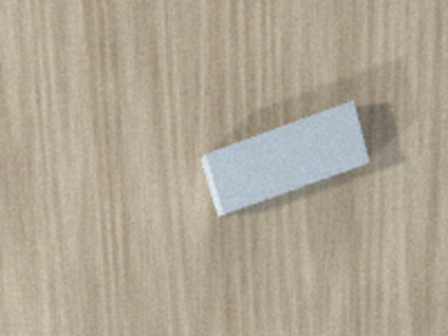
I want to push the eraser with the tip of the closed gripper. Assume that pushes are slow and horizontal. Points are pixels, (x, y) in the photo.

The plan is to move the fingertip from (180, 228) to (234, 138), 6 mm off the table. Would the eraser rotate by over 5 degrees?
Yes.
